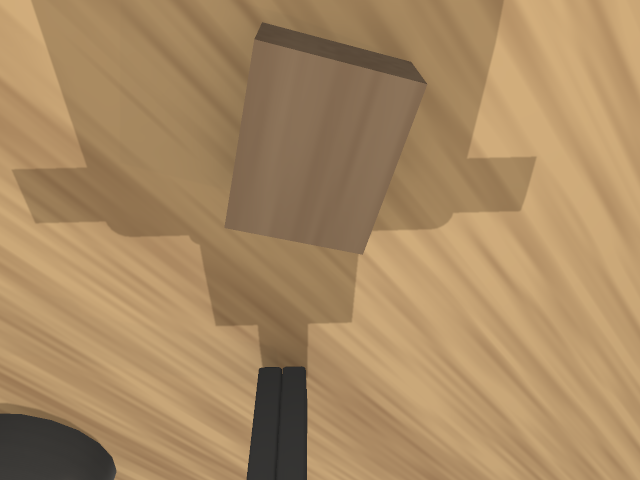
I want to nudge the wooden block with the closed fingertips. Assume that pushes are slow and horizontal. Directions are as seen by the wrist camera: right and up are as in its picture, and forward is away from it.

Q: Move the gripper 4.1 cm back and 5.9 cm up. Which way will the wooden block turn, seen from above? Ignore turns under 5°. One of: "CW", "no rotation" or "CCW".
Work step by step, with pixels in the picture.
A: The push goes from (283, 383) to (265, 129).
In the picture, it goes mostly up.
The center of mass is at (315, 146). Projected to the push's height, it's at (315, 141).
The push's line passes left of the center of mass.
Pushing up, left of the center of mass, turns it clockwise.
Answer: CW

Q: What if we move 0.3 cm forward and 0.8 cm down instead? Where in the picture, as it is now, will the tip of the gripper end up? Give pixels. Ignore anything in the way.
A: (284, 407)
